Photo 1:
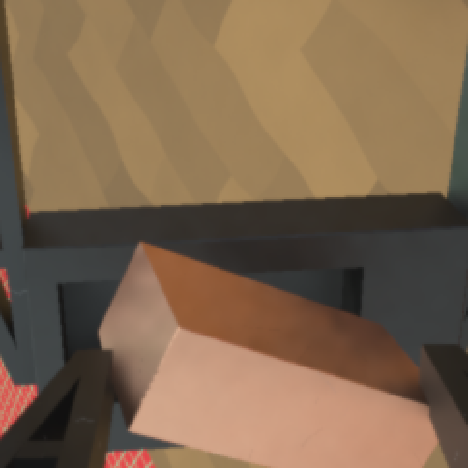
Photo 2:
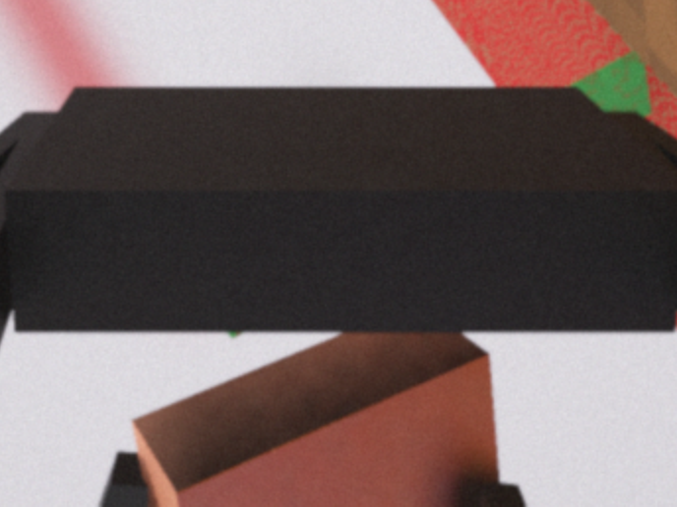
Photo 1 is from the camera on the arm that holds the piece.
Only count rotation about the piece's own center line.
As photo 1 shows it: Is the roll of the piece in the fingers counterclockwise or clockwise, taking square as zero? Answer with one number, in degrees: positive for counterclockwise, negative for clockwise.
-26.5

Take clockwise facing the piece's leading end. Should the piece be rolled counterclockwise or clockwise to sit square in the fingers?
clockwise

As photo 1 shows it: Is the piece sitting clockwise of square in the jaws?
yes

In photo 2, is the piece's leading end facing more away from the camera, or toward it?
toward

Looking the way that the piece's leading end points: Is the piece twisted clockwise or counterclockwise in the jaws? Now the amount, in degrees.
26.5° clockwise
